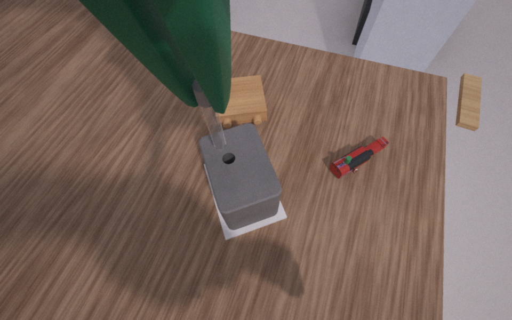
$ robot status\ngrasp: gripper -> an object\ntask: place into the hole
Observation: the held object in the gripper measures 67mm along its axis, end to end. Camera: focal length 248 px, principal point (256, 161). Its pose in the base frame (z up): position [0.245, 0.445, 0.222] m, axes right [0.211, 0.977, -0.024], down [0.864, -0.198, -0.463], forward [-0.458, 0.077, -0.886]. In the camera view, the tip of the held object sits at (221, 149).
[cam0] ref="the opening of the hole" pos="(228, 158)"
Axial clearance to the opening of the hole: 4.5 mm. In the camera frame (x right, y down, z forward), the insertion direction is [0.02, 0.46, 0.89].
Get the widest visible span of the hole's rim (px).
13
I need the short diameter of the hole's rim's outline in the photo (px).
11
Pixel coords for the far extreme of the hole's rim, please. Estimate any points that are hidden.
(227, 152)
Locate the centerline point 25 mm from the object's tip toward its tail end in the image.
(216, 130)
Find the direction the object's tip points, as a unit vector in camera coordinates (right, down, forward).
[0.02, 0.45, 0.89]
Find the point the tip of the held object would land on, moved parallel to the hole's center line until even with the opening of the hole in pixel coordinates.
(222, 152)
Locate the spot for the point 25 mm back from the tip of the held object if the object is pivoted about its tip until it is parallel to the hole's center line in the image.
(216, 130)
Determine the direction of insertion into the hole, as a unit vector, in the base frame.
[0.00, 0.00, -1.00]
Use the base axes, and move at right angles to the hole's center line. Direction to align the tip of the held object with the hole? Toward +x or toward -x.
+x
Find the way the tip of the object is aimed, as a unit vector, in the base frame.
[-0.01, 0.00, -1.00]
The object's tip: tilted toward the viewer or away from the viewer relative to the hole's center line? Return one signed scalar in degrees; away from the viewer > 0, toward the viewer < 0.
+1
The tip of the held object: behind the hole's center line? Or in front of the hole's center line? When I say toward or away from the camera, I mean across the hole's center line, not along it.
Behind
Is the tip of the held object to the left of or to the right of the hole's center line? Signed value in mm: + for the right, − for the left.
-3
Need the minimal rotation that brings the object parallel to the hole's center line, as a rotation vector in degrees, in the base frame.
[0, -1, 0]
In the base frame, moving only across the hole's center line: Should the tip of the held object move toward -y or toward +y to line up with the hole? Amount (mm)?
4 mm +y
